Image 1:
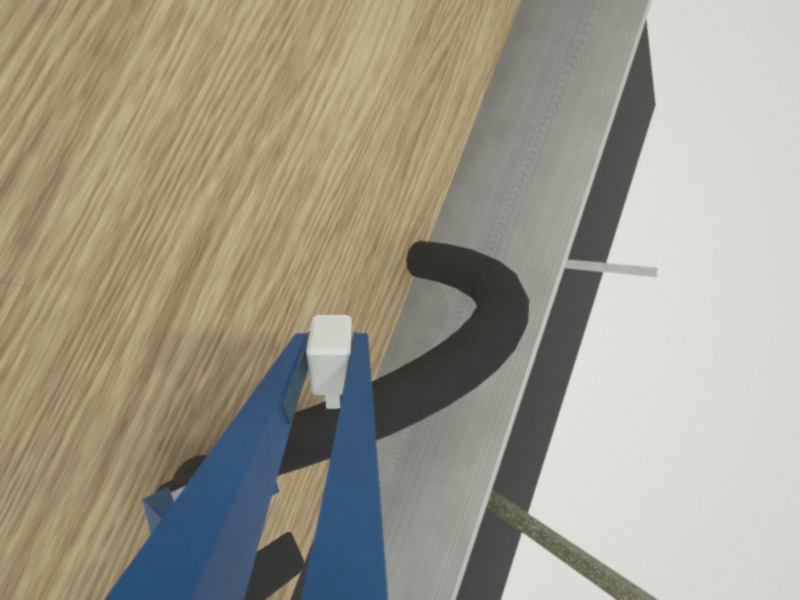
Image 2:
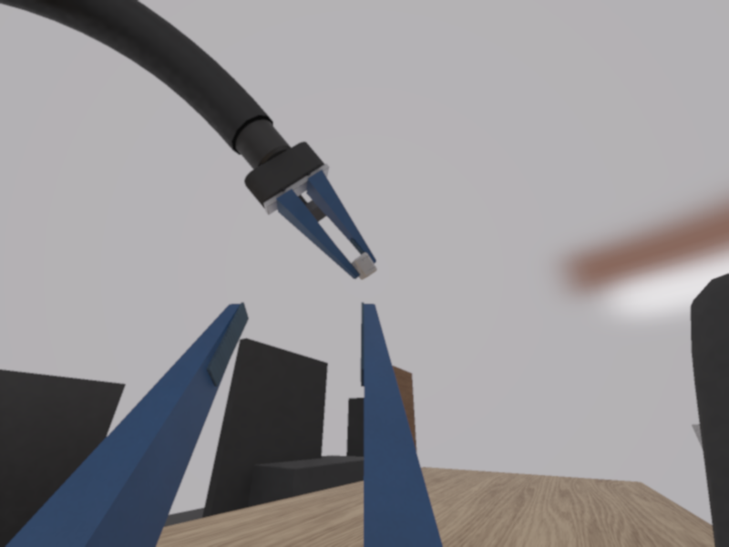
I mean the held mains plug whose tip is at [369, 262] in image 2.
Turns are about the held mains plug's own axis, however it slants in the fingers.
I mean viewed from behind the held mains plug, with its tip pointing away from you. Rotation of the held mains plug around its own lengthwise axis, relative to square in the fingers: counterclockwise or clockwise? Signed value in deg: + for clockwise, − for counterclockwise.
-5
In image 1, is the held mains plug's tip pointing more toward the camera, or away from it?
away
